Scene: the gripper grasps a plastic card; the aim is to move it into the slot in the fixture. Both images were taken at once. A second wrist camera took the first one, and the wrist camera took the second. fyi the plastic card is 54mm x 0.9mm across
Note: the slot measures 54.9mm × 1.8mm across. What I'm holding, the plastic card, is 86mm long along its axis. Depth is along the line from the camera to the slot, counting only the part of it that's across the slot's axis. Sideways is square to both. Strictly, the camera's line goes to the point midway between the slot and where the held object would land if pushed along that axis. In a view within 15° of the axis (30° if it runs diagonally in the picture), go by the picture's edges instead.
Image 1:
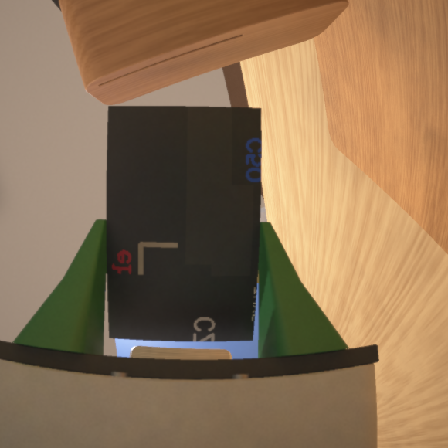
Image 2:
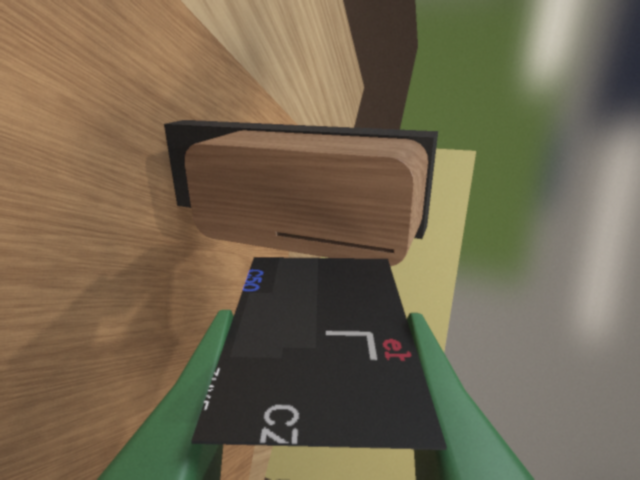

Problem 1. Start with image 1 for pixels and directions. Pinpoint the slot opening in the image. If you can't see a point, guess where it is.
[171, 58]

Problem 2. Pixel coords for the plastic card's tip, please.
[184, 106]

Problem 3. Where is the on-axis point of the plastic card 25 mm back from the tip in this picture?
[183, 178]

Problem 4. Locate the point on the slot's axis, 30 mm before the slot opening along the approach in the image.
[200, 137]

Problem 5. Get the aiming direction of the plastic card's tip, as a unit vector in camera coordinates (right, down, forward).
[0.01, -1.00, 0.02]

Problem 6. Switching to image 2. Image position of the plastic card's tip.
[320, 258]

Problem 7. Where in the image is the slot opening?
[331, 242]

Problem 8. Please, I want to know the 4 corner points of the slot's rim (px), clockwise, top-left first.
[277, 232], [392, 249], [392, 253], [277, 235]

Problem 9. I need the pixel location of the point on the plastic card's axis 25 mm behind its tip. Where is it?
[320, 291]

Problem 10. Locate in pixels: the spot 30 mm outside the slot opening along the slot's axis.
[305, 272]

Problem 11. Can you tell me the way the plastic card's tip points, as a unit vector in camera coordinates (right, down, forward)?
[0.03, -0.44, 0.90]

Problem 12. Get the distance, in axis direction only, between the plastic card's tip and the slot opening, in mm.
17.8

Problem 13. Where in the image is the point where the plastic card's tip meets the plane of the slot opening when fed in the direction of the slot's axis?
[335, 241]

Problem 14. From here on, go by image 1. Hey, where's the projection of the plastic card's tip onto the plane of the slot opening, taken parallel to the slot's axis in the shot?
[167, 60]

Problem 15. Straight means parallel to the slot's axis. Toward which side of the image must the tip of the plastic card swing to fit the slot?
Left

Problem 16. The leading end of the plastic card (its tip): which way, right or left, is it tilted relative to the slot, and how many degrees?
Right, 20°

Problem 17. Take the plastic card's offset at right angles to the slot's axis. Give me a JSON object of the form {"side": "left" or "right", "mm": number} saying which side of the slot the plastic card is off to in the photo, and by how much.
{"side": "left", "mm": 1.5}

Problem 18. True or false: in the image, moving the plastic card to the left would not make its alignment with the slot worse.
False

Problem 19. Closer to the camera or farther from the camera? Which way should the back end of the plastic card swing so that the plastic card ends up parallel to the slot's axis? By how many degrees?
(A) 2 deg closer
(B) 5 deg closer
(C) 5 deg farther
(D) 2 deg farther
D

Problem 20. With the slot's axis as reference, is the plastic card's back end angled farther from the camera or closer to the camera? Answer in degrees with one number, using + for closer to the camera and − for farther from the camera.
2

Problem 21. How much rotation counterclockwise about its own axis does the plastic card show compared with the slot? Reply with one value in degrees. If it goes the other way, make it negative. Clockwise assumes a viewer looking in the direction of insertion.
-1

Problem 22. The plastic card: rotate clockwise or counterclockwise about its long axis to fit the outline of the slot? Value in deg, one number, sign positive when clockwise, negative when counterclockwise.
-1
